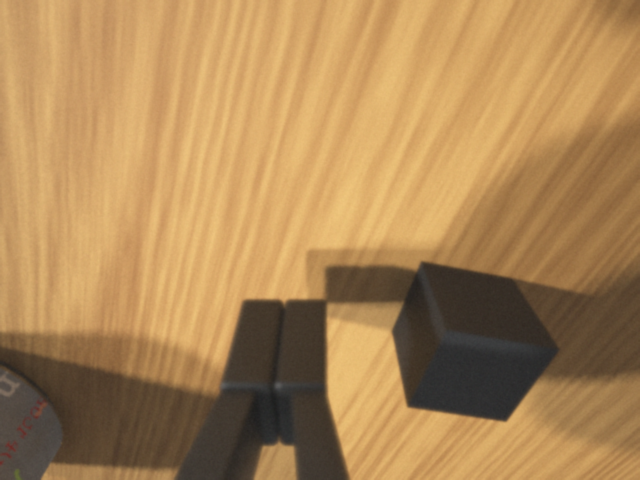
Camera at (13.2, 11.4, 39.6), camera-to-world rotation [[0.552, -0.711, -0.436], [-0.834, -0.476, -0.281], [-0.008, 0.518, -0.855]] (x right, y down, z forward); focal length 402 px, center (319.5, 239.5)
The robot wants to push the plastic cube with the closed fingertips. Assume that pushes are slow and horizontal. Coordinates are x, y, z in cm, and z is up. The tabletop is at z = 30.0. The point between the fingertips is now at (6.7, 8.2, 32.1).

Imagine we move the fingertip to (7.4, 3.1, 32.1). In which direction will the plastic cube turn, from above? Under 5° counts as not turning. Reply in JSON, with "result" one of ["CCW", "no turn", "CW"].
{"result": "CCW"}
